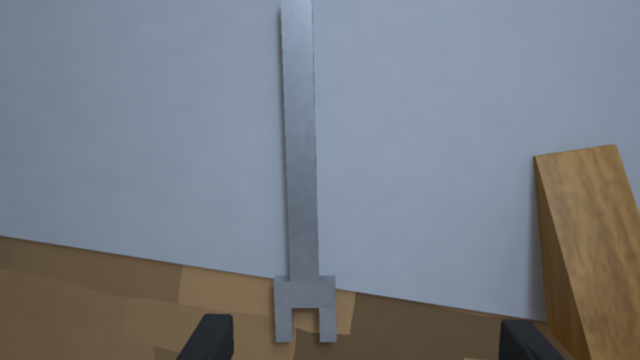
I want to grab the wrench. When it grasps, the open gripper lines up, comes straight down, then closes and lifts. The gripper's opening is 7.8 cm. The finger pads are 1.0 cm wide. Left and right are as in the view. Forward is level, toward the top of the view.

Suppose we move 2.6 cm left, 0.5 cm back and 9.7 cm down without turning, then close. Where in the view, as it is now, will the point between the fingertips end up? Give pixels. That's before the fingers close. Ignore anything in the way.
(302, 250)

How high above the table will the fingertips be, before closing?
0.5 cm

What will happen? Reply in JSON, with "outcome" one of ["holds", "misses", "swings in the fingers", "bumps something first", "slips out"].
{"outcome": "holds"}

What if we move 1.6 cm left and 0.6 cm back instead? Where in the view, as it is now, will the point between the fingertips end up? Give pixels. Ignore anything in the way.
(311, 355)

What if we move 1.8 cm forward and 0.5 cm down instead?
(365, 271)
